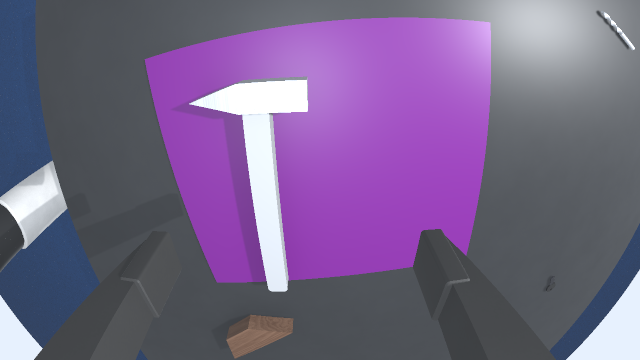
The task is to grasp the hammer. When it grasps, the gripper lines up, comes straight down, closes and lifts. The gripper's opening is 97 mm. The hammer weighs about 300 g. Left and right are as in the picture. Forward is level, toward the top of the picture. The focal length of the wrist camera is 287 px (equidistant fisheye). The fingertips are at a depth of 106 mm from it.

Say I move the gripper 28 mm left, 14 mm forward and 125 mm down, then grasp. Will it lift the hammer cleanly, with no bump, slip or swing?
Yes

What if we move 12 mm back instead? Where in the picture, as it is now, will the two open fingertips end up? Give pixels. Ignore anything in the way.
[183, 271] and [411, 270]

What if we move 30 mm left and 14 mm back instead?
[131, 268] and [340, 278]
